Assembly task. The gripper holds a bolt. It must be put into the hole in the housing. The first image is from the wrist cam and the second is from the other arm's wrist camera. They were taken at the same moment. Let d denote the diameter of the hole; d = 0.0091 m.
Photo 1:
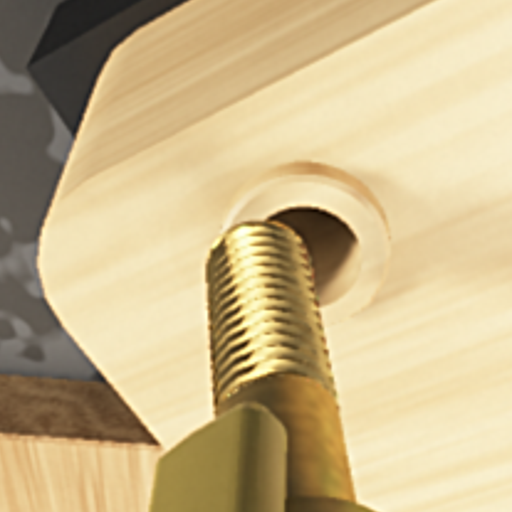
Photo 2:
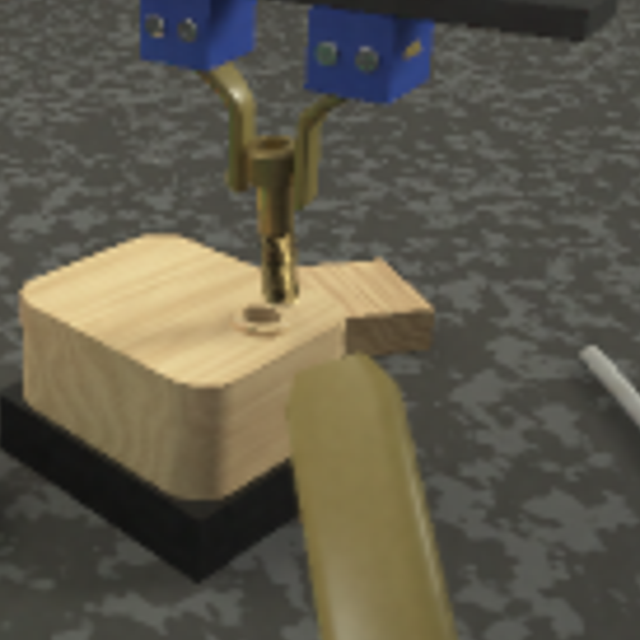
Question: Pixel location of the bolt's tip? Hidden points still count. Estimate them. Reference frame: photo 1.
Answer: (257, 267)
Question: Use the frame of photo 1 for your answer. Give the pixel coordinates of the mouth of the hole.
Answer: (304, 260)
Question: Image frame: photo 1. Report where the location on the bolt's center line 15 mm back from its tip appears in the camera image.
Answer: (274, 397)
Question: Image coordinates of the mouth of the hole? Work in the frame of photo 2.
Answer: (261, 315)
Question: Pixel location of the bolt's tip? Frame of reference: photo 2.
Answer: (280, 298)
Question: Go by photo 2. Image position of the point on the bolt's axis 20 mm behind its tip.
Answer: (276, 219)
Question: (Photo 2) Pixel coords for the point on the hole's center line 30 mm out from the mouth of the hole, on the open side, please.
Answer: (268, 193)
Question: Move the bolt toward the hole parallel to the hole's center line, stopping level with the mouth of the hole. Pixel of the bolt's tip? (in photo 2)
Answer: (279, 318)
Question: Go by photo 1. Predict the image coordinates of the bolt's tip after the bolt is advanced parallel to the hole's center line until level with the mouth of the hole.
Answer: (261, 230)
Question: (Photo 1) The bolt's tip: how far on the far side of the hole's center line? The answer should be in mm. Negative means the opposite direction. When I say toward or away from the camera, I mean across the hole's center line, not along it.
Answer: -2.2
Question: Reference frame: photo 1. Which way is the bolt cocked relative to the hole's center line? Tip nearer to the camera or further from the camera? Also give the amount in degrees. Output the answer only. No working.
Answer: 1 deg further
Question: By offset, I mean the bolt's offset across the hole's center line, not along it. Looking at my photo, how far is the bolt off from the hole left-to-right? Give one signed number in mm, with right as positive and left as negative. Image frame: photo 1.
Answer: -3.5 mm
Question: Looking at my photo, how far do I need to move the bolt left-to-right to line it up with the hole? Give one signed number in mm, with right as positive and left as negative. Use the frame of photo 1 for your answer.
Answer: +3.5 mm
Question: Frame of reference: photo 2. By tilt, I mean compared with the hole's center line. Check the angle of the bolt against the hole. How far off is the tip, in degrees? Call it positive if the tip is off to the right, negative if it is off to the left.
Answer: +6°
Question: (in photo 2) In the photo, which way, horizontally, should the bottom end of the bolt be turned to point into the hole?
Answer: Left
